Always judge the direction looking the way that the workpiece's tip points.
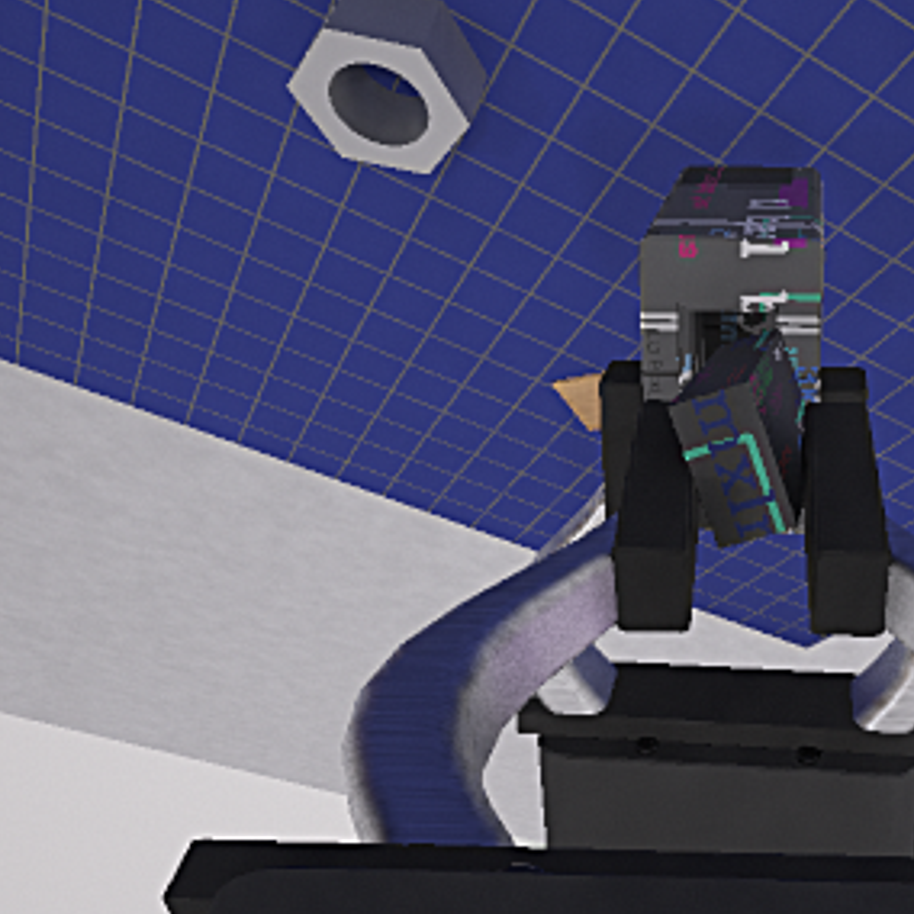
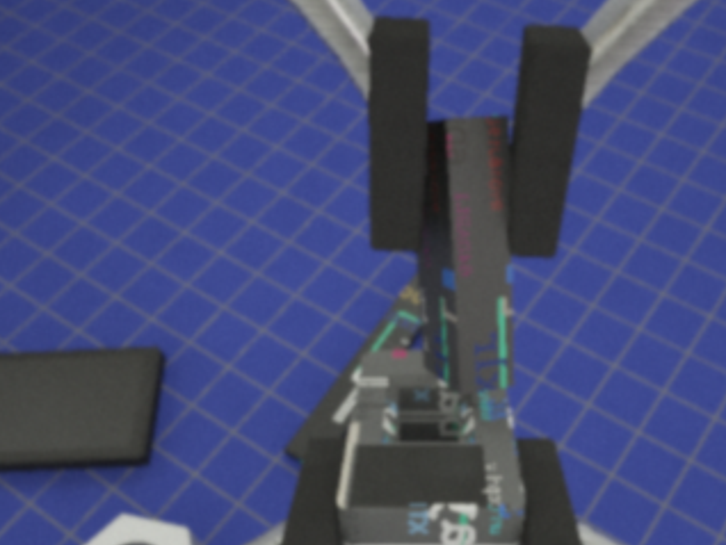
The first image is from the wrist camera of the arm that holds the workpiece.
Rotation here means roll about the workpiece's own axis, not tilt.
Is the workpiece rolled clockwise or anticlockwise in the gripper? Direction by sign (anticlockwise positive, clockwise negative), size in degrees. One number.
19
